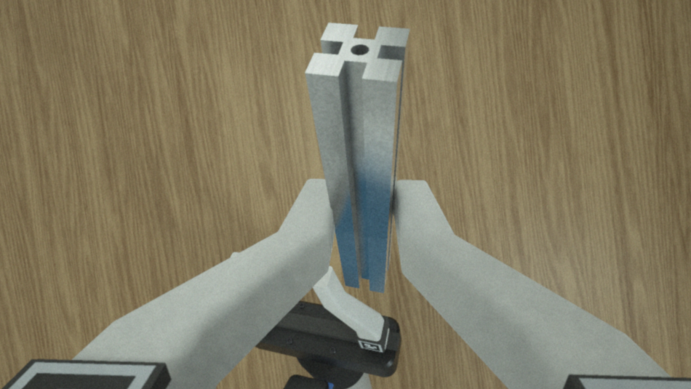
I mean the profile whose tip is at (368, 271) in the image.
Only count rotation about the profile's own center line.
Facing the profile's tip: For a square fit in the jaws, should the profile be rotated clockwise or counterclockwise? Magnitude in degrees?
clockwise, 11°

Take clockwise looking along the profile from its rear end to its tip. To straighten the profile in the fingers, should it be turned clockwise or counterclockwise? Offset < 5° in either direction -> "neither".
counterclockwise
